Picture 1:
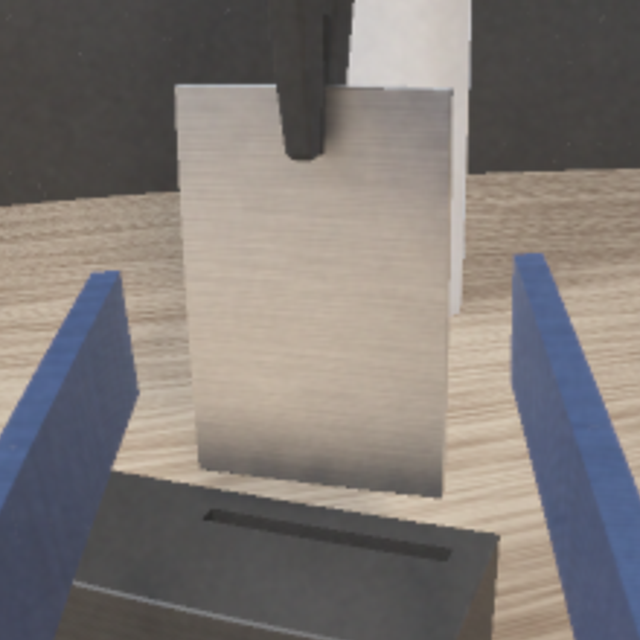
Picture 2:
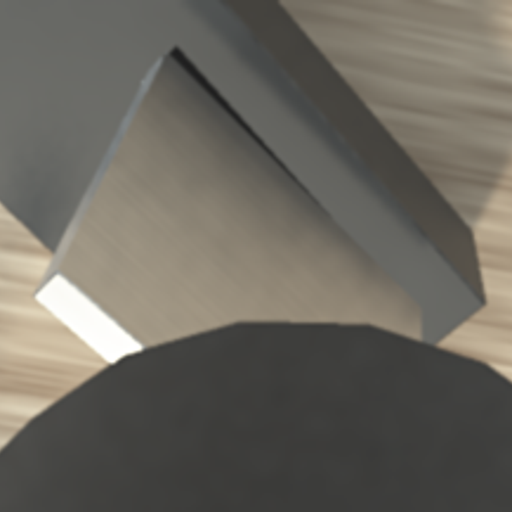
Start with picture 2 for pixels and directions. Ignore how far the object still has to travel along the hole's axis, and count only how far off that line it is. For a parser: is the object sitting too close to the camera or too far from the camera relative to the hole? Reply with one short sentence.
It is too close to the camera.
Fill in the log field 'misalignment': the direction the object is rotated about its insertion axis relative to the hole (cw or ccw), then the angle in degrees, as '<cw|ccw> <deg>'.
ccw 3.0
